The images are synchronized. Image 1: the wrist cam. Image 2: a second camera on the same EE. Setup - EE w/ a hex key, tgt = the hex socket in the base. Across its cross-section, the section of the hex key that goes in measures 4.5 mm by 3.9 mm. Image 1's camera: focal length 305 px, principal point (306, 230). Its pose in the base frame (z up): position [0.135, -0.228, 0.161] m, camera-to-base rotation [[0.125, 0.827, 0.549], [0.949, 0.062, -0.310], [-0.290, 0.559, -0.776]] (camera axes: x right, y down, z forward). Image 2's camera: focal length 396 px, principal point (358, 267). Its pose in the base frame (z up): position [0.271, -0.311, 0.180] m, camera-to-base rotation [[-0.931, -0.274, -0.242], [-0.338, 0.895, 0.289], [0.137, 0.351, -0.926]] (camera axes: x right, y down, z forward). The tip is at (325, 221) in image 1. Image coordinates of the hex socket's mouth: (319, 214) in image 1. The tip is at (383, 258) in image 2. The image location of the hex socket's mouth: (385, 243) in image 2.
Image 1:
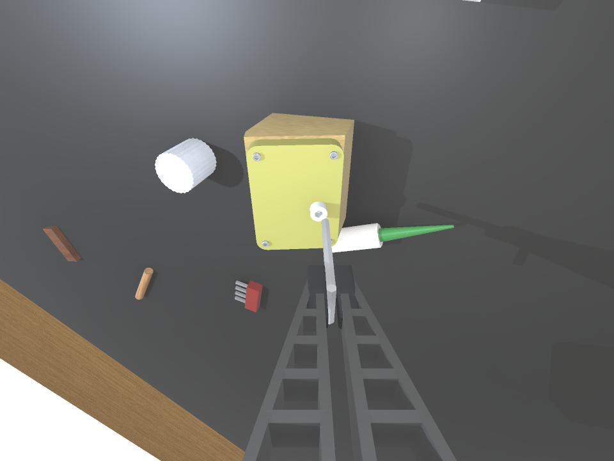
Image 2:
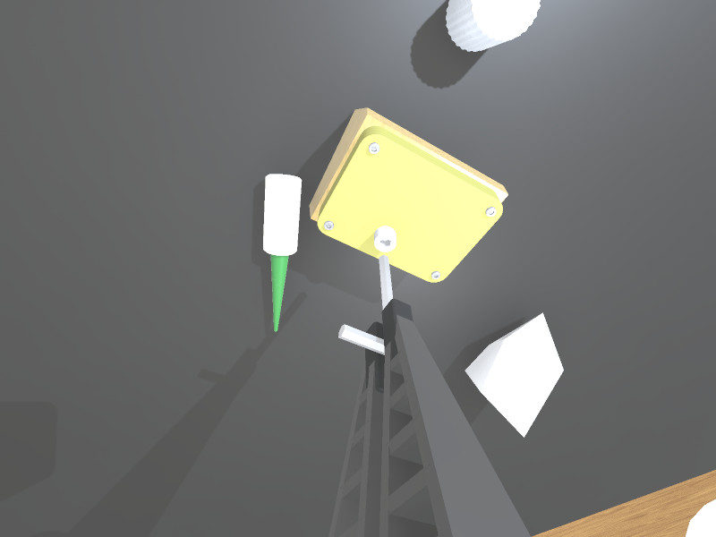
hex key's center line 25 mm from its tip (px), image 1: (327, 250)
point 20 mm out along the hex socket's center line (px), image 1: (322, 236)
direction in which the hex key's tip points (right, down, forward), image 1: [0.00, -0.58, 0.81]
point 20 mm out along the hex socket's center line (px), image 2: (386, 272)
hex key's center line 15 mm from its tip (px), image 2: (385, 280)
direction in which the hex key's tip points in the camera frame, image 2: [0.00, -0.58, 0.81]
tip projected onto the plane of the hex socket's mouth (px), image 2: (383, 248)
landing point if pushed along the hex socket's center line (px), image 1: (323, 213)

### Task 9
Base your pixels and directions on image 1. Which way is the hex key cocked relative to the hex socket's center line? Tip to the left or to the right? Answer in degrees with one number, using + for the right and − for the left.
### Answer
+3

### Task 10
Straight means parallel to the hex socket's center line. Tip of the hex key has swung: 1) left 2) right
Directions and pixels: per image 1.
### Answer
2

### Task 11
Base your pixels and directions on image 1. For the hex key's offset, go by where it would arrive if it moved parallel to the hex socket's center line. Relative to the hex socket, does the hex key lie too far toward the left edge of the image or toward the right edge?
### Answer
It lies too far toward the right edge.

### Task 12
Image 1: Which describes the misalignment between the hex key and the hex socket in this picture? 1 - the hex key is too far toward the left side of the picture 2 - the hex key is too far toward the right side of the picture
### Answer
2

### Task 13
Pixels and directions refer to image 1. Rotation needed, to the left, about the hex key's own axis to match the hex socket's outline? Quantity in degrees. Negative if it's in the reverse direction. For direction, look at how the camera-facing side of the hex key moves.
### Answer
0

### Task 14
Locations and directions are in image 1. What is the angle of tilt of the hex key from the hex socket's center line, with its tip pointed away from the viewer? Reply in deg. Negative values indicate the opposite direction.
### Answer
+1
